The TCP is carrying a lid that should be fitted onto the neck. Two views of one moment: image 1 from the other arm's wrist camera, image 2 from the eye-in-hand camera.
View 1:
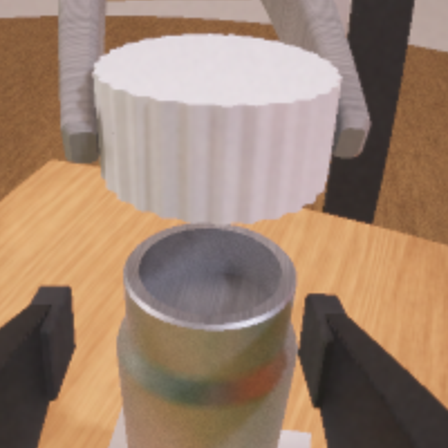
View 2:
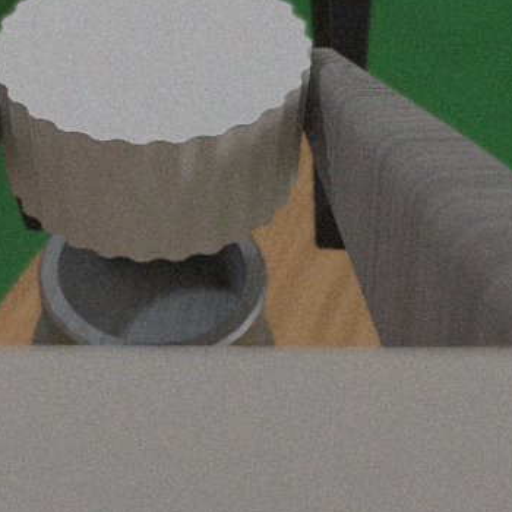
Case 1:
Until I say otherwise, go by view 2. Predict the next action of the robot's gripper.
It's lined up and straight, so guide it straight on.
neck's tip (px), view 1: [210, 267]
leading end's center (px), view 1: [214, 164]
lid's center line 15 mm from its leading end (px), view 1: [216, 98]
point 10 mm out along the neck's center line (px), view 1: [211, 232]
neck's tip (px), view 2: [150, 266]
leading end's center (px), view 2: [149, 153]
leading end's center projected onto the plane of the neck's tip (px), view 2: [150, 266]
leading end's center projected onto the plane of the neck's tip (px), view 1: [210, 267]
